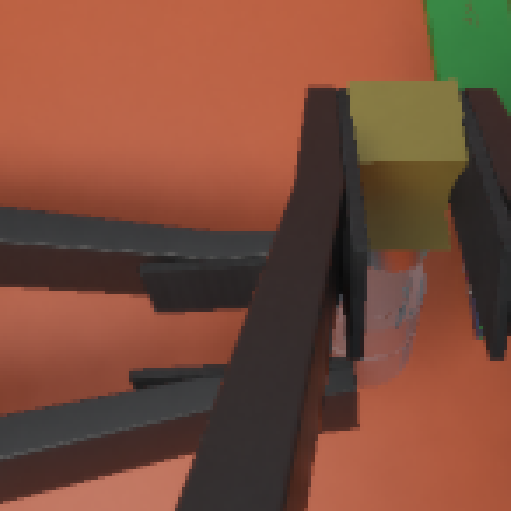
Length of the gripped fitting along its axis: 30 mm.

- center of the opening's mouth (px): (369, 279)
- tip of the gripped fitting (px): (390, 240)
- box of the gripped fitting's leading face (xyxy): [352, 209, 427, 272]
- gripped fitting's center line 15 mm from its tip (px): (398, 183)
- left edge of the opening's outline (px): (328, 271)
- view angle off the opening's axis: 30 deg
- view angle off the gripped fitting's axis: 34 deg
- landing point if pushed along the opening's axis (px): (382, 284)
